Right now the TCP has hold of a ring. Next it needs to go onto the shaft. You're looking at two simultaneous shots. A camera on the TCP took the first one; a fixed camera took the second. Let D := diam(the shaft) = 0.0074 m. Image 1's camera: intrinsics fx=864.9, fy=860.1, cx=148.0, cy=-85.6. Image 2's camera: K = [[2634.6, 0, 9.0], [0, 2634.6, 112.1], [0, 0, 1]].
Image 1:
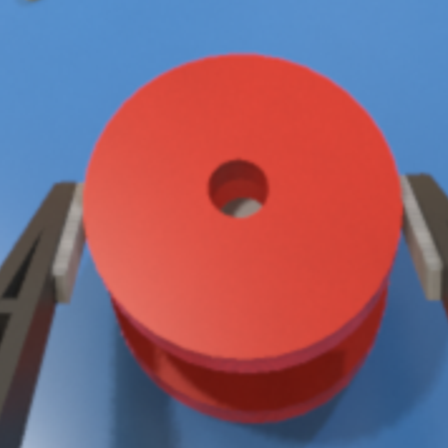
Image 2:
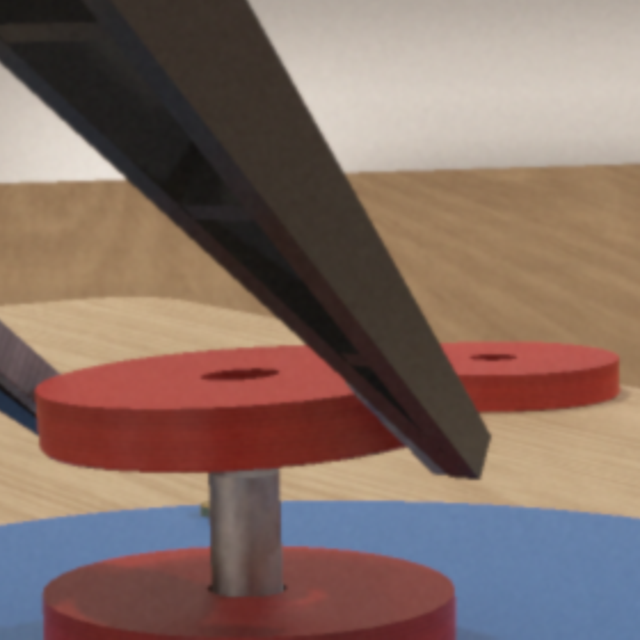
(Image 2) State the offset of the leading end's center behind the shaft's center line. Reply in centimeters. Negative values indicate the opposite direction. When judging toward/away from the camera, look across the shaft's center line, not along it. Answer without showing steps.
0.06
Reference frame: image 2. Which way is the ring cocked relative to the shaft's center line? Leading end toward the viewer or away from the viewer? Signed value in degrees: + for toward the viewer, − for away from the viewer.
0
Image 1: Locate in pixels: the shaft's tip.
(243,222)
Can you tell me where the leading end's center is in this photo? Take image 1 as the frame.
(241,207)
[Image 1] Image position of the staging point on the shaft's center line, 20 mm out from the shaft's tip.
(239,155)
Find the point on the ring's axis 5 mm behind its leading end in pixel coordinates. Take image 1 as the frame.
(238,192)
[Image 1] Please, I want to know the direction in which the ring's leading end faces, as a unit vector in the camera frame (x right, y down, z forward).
[0.14, 0.66, 0.73]
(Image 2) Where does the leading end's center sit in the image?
(244,435)
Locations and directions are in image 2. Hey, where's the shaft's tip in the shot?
(243,471)
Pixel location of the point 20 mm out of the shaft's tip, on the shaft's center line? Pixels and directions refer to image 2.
(238,279)
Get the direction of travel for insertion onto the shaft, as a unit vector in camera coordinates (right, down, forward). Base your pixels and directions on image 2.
[0.03, 1.00, 0.04]
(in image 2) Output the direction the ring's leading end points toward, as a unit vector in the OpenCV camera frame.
[0.08, 1.00, 0.04]
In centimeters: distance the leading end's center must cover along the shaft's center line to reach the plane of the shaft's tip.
0.37 cm
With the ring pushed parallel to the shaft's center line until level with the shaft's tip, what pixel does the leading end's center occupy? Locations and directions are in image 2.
(245,470)
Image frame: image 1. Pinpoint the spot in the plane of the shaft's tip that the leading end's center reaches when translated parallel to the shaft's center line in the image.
(241,218)
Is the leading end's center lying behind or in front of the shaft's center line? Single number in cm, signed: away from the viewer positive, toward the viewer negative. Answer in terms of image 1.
0.06
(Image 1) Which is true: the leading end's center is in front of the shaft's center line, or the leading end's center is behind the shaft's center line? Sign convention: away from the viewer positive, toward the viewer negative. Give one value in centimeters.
0.06
